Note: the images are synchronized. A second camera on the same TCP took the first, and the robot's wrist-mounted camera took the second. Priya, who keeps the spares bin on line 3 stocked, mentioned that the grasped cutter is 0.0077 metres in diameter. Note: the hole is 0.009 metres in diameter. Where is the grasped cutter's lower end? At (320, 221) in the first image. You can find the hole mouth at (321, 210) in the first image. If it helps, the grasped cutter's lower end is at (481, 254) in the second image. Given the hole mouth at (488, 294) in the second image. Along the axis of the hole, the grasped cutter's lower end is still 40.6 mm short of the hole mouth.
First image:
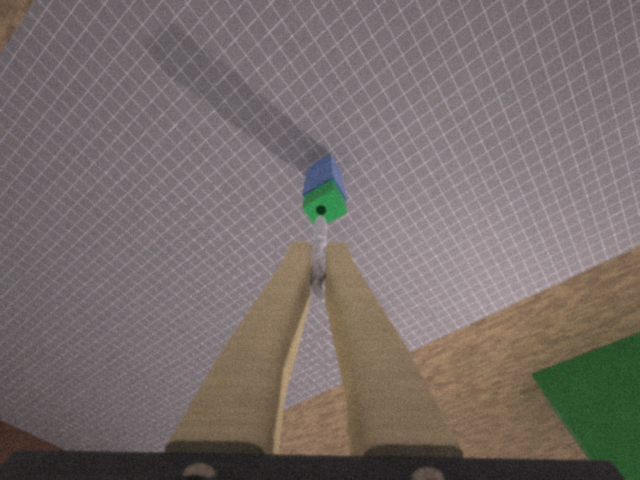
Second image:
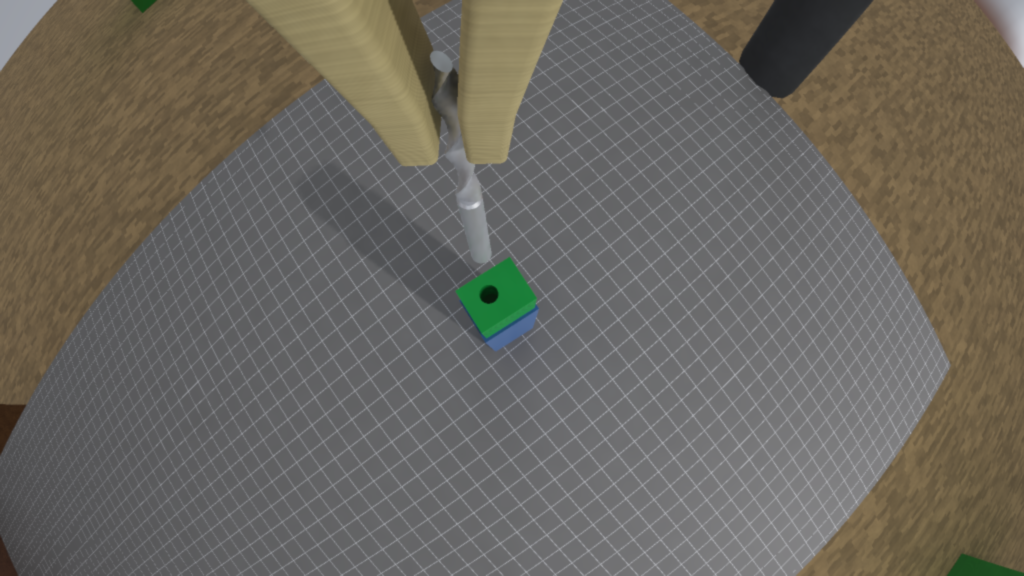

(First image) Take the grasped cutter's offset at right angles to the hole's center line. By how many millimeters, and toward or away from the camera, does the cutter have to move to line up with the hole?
8.1 mm away from the camera.
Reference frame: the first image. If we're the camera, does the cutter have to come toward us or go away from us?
away from us
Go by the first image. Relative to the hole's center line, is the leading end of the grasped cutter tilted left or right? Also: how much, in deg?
0°
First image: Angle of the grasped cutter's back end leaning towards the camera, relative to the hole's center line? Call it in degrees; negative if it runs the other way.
8
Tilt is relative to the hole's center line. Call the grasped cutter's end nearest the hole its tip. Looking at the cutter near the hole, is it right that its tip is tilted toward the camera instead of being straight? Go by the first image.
No
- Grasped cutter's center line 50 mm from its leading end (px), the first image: (319, 247)
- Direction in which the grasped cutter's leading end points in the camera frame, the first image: [0.01, -0.34, 0.94]
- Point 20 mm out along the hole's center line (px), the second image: (485, 286)
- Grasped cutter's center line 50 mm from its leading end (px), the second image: (466, 183)
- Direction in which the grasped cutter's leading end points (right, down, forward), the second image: [0.01, 0.31, 0.95]
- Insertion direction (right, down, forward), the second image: [0.00, 0.17, 0.99]
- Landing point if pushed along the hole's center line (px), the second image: (488, 277)
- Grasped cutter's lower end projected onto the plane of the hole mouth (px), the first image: (321, 201)
